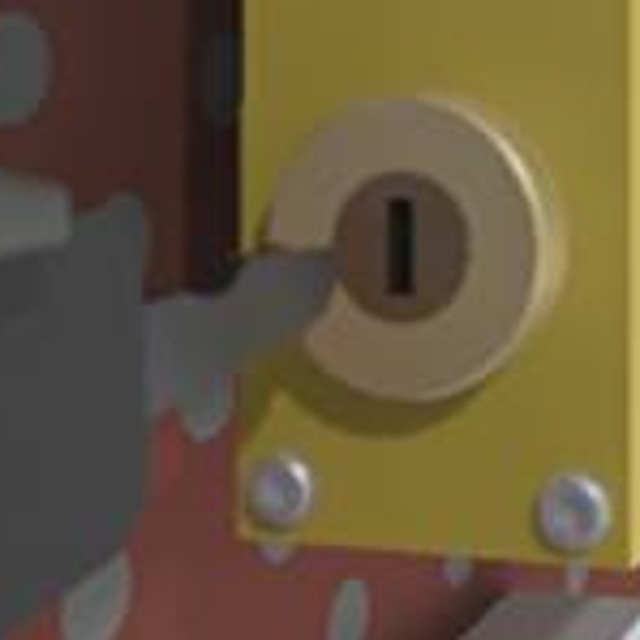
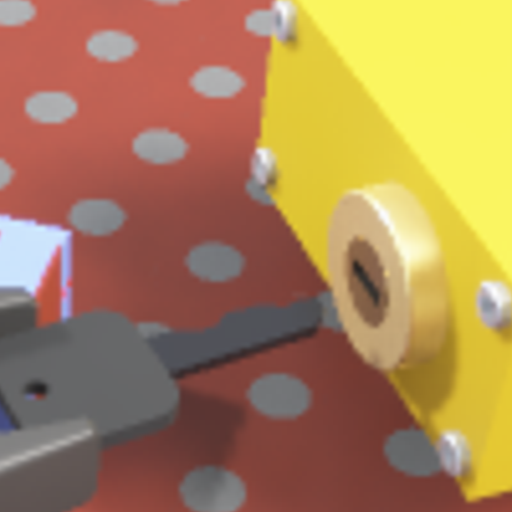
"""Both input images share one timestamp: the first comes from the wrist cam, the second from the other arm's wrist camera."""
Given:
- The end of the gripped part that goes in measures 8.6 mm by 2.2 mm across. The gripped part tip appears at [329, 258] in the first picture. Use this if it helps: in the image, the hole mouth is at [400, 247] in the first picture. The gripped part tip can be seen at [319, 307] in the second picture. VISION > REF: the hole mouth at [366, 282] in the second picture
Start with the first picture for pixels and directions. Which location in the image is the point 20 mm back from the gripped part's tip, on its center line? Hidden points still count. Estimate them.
[201, 324]

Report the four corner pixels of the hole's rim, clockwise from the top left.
[387, 198], [414, 198], [413, 296], [386, 295]

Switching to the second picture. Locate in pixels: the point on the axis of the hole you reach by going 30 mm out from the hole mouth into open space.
[188, 322]

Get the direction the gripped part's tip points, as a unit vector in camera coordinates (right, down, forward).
[0.91, -0.30, 0.29]

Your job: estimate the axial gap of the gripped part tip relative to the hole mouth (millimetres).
7.6

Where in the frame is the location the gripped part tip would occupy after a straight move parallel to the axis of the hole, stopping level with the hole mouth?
[363, 297]

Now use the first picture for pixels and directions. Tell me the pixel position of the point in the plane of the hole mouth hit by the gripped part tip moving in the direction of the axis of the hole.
[370, 246]

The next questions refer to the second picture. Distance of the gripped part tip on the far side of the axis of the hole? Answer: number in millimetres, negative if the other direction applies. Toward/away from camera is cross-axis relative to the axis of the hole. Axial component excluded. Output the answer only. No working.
+2.3

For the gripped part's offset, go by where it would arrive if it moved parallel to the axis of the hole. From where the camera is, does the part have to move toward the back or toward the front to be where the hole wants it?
front

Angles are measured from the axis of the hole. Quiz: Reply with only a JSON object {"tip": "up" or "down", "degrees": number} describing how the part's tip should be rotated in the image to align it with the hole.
{"tip": "down", "degrees": 4}

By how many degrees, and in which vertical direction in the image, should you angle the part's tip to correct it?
4° down

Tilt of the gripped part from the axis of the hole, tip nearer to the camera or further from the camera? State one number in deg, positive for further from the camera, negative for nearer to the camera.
+5

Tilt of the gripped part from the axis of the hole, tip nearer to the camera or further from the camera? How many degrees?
5° further

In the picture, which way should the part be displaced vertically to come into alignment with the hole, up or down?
Up
